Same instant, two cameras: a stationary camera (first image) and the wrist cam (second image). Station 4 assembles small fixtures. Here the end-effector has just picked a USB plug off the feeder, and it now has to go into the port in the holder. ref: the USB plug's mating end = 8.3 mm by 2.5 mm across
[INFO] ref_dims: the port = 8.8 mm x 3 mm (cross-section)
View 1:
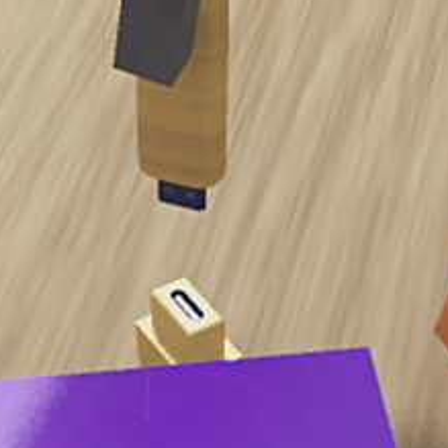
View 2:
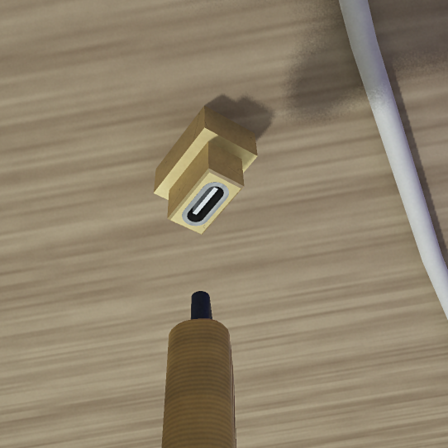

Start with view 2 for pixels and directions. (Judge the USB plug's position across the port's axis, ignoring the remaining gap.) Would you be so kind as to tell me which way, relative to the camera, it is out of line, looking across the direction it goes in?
Away from the camera
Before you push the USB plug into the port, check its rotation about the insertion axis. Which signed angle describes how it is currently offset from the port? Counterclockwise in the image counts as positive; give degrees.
+38°
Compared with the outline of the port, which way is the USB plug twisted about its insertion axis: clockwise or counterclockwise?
It's twisted counterclockwise.
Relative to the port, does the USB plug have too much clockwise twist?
No.
